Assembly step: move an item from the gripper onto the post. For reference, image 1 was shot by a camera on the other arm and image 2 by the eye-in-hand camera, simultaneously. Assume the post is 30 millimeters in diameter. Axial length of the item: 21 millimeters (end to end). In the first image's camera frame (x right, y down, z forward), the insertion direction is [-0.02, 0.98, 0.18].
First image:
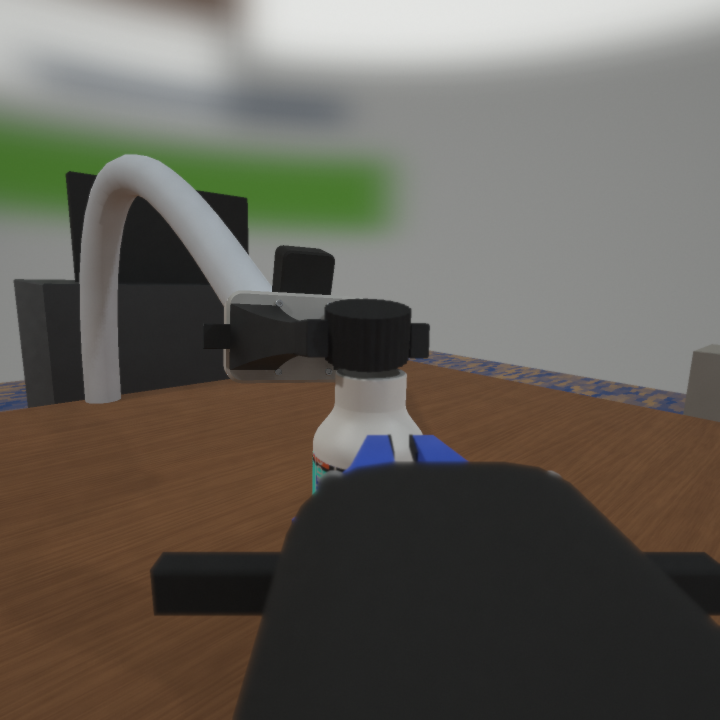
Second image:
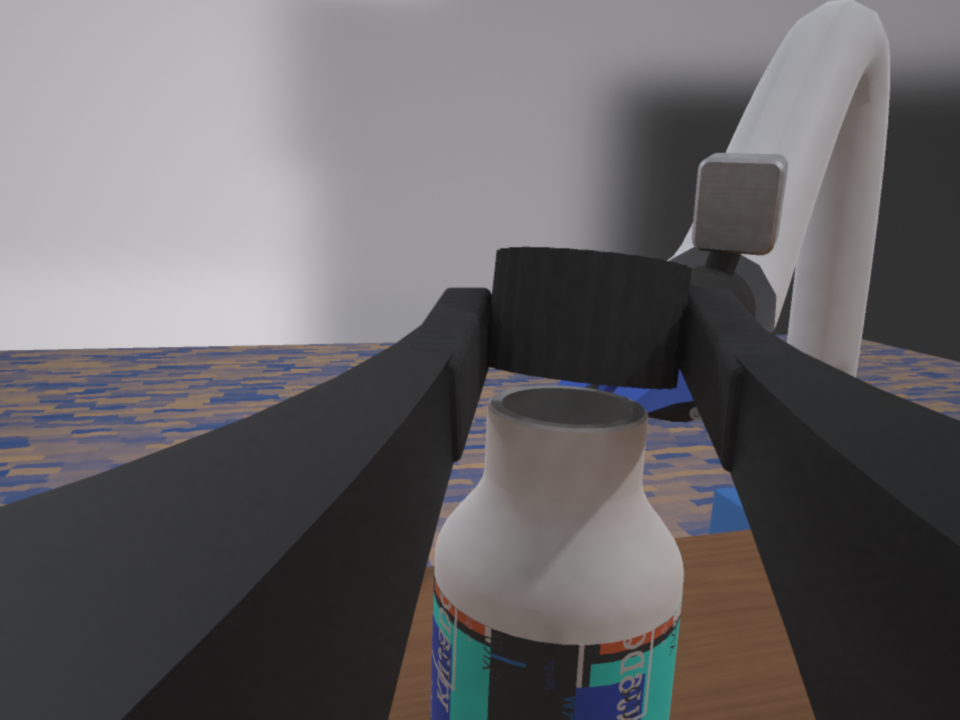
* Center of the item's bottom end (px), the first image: (366, 357)
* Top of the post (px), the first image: (371, 371)
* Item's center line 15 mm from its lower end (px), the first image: (367, 322)
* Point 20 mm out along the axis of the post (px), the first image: (372, 324)
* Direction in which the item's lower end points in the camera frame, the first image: [-0.02, 0.94, 0.34]
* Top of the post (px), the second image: (566, 404)
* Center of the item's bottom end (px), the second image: (578, 375)
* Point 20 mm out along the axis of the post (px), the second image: (573, 298)
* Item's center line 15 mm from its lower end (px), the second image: (588, 293)
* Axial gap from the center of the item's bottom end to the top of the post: 6 mm
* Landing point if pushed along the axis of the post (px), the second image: (576, 407)
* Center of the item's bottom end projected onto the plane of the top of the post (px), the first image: (366, 371)
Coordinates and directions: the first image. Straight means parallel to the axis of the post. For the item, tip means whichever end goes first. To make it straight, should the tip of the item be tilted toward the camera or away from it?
The tip should be tilted 10° toward the camera.
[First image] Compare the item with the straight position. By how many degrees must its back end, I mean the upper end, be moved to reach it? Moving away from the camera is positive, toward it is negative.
+10°
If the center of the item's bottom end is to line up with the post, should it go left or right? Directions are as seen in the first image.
Right
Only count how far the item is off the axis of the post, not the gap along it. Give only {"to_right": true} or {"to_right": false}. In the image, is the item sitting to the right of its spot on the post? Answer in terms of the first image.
{"to_right": false}
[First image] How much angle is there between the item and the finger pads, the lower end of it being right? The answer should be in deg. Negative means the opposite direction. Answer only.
+6
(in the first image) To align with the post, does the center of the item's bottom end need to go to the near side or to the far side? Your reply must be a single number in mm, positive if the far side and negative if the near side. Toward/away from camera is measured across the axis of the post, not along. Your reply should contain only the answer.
-1
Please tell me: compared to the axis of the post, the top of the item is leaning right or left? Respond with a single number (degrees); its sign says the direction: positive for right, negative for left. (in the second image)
+3
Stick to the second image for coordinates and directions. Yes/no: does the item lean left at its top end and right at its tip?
no
